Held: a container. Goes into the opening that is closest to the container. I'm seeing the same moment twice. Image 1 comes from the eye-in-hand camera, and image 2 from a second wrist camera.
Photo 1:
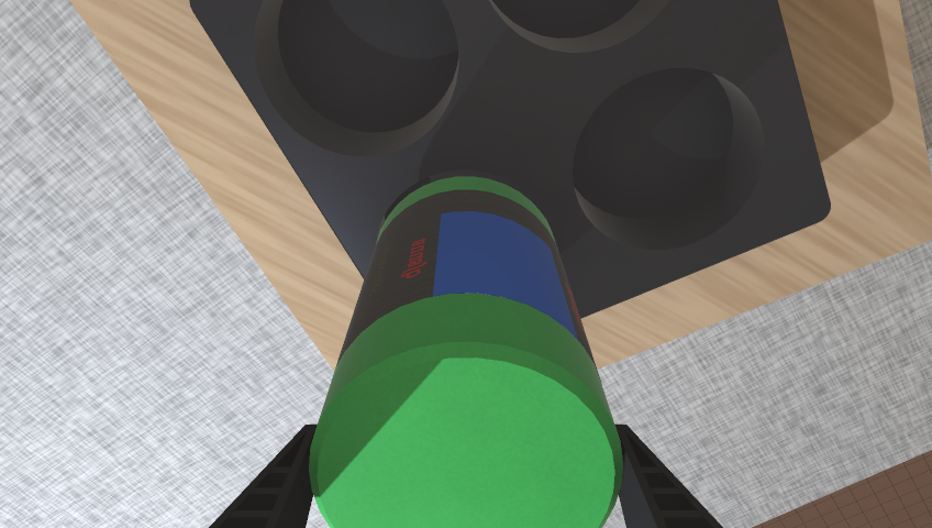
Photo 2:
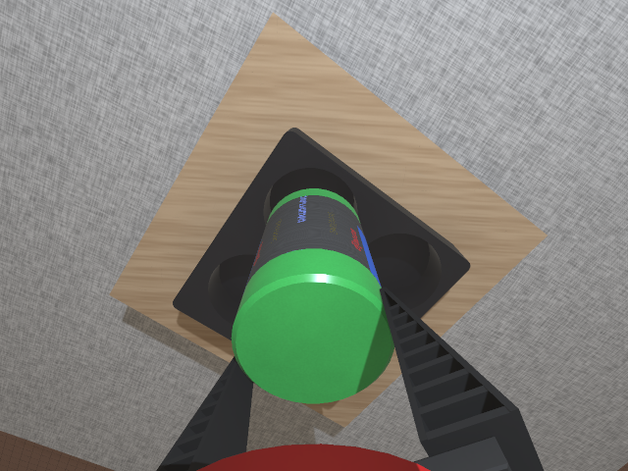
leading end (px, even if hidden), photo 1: [466, 262]
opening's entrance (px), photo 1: [464, 254]
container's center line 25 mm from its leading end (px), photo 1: [466, 295]
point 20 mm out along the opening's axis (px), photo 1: [464, 280]
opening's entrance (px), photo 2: [310, 214]
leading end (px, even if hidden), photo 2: [313, 233]
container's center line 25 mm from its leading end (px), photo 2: [313, 250]
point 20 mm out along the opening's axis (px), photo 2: [309, 224]
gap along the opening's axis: 19.1 mm
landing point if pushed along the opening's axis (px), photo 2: [314, 223]
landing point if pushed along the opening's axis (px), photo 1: [466, 238]

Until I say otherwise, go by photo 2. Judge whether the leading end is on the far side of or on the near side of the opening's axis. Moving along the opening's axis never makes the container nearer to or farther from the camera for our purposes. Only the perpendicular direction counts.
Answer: far side

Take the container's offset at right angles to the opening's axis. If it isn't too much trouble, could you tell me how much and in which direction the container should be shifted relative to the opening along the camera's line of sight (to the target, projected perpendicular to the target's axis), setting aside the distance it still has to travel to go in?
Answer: 5.9 mm toward the camera

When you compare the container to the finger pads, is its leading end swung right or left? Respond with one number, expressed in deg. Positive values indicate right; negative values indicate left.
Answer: 0

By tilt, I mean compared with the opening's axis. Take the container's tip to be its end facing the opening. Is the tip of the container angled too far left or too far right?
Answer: Too far left

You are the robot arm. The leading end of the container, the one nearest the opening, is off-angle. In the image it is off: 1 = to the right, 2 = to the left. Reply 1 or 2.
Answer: 2

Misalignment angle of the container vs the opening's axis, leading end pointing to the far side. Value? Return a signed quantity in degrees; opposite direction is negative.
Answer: -3

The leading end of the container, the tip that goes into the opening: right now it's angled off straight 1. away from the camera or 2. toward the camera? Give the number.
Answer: 2

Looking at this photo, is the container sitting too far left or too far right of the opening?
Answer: It's sitting too far right.

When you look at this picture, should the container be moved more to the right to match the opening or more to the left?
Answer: left
